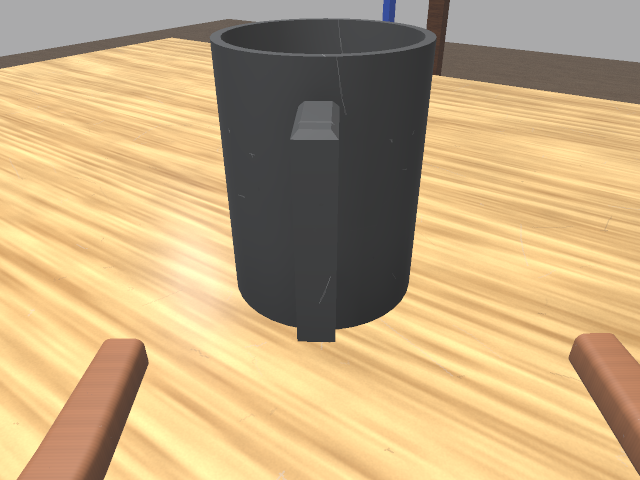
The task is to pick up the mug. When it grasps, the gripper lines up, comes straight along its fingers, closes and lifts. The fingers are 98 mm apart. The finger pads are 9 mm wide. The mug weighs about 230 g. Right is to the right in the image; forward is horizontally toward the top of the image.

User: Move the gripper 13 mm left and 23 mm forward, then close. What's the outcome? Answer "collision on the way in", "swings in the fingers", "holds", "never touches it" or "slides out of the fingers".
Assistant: never touches it

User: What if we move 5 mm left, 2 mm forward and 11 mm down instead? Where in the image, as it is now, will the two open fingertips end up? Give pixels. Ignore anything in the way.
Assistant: [138, 378] and [536, 373]

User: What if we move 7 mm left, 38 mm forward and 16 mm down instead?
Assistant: [170, 302] and [483, 299]

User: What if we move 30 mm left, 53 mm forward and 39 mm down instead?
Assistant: [128, 326] and [397, 323]

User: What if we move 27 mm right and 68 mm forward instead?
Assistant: [282, 212] and [563, 209]

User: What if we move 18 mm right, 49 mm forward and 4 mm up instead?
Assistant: [249, 230] and [564, 228]
